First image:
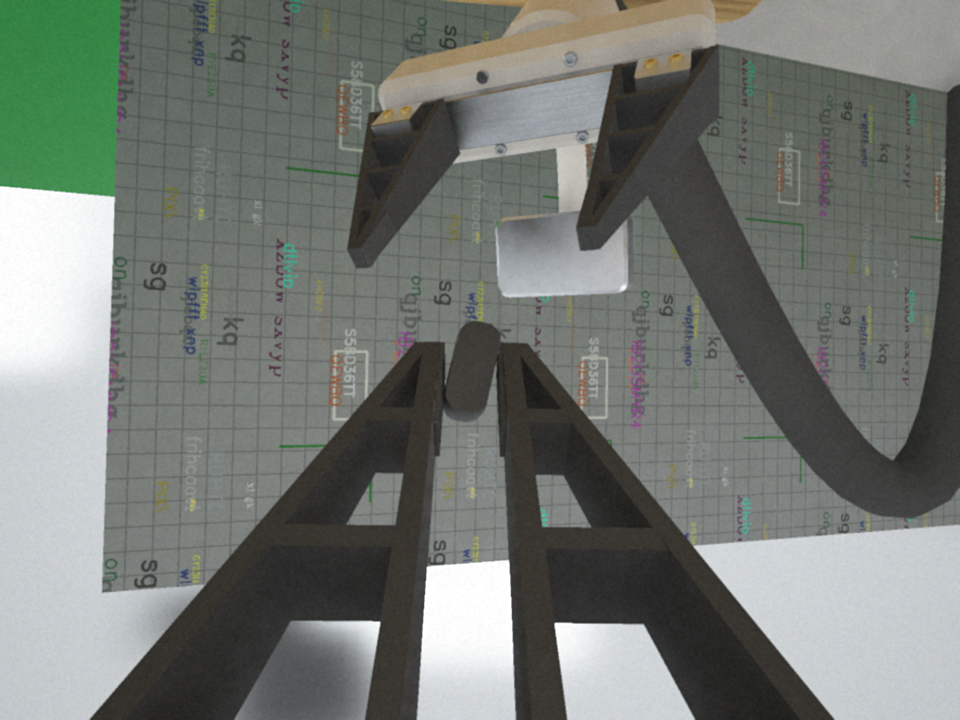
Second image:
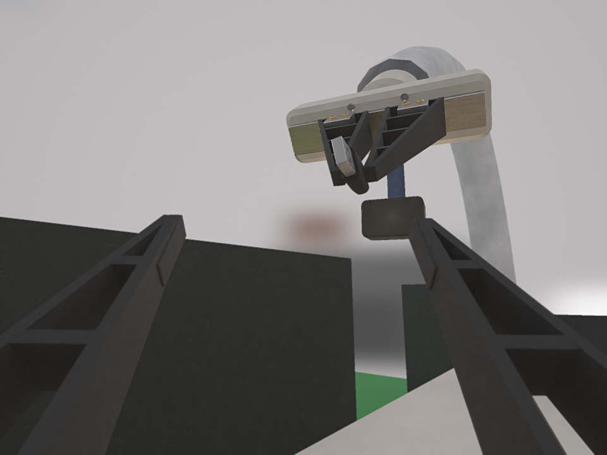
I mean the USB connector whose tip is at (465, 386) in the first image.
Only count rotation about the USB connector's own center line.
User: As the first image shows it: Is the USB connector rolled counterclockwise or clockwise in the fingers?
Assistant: Clockwise

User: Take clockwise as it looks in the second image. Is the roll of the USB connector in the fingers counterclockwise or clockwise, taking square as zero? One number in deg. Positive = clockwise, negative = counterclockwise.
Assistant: -12

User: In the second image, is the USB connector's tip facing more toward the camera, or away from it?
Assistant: Toward

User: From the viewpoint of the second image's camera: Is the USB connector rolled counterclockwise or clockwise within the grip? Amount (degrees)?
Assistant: 12° counterclockwise

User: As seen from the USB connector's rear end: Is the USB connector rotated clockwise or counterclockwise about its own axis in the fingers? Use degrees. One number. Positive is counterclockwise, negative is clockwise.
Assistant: -12
